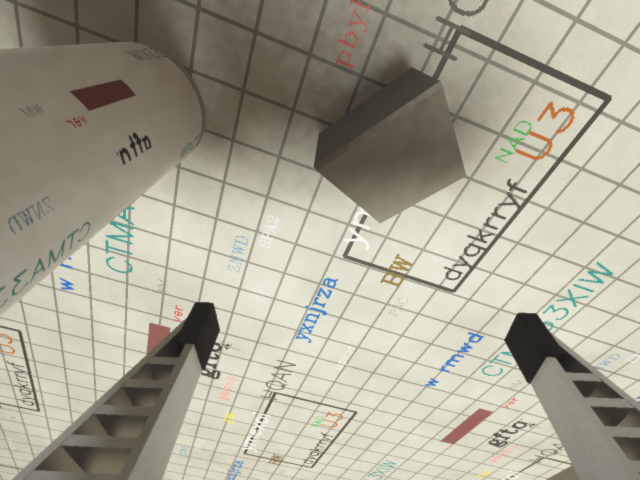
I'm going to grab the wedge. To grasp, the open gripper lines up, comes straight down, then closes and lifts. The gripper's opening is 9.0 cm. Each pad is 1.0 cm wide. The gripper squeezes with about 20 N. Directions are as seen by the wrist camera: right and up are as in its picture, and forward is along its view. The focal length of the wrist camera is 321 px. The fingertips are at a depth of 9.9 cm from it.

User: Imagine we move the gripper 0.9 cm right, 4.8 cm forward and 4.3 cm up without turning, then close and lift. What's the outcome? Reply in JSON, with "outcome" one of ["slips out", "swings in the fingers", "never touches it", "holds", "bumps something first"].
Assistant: {"outcome": "slips out"}

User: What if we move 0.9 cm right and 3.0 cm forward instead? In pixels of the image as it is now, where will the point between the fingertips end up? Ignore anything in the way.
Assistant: (374, 302)

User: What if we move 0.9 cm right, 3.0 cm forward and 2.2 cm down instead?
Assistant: (375, 357)
